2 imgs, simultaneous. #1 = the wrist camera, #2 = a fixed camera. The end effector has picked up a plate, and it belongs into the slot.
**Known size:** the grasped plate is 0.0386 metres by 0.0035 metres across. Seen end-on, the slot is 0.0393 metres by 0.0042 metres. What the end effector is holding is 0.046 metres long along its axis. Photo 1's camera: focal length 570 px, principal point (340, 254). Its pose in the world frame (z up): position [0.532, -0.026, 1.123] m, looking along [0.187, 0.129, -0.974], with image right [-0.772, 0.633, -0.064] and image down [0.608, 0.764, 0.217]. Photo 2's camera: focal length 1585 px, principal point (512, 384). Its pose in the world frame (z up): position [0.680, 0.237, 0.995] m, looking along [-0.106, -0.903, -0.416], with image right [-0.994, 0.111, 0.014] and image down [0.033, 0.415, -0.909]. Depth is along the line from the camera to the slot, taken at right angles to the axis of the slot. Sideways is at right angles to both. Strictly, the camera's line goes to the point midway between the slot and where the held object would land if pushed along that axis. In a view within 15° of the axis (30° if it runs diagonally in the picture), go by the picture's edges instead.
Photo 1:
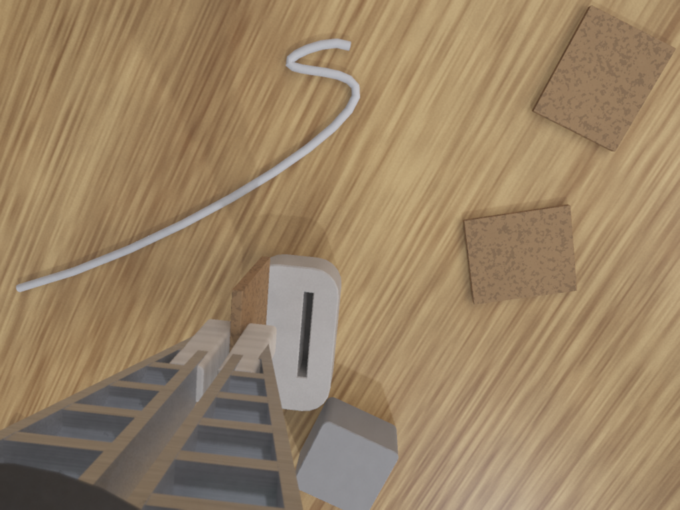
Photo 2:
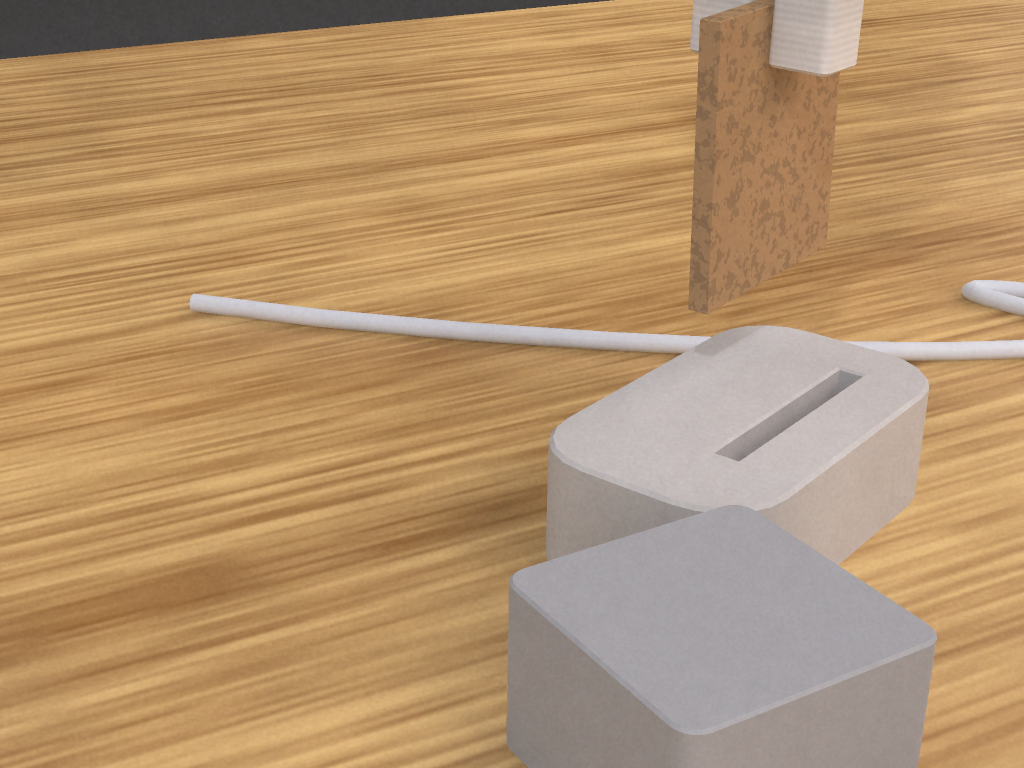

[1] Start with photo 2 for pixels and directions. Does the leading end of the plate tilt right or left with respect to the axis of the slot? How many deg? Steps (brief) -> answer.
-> Leading end at (760, 276)
30 mm back along its center line: (771, 97)
If it were straight, that would be at (775, 97)
The difference has a component of 4.2 px left
At about 6.45 px/mm, that's 4.2 / 6.45 = 0.7 mm
Its tail end leans asin(0.7 / 30) = 1° that way, so its leading end points right
Final answer: Right, 1°
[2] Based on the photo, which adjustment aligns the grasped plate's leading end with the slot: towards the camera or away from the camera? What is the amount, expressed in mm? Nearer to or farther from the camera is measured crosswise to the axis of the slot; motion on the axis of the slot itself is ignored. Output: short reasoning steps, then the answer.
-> Photo 2: leading end at (760, 276), slot at (792, 410)
Photo 1: leading end at (263, 302), slot at (305, 335)
Let g be the gap along the axis, d the offset away from photo 2's camera, and s the offset to the right in photo 2
s ≈ -6.9 mm
In photo 2 it looks 21.4 mm out along the axis: 0.91 g + 0.42 d + 0.01 s = 21.4
In photo 1 it looks -7.2 mm out along the axis: 0.37 g - 0.7 d - 0.61 s = -7.2
Solving: g = 12.9 mm, d = 23.1 mm
Final answer: Towards, 23.1 mm
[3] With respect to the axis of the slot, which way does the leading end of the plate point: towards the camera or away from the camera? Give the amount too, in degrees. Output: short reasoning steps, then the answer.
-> If it were straight, the plate would be seen about 70° from end-on
It's seen about 69° from end-on
Its tail end leans 70 - 69 = 1° towards the camera, so its leading end points away from the camera
Final answer: Away, 1°
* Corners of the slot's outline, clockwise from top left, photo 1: (303, 292), (313, 293), (306, 377), (296, 376)
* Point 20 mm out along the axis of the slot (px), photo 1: (298, 353)
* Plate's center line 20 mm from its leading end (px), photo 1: (252, 319)
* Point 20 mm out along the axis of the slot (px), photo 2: (803, 289)
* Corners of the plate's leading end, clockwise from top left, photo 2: (688, 310), (808, 242), (826, 246), (707, 315)
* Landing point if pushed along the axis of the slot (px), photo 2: (754, 348)
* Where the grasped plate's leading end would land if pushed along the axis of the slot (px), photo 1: (269, 293)
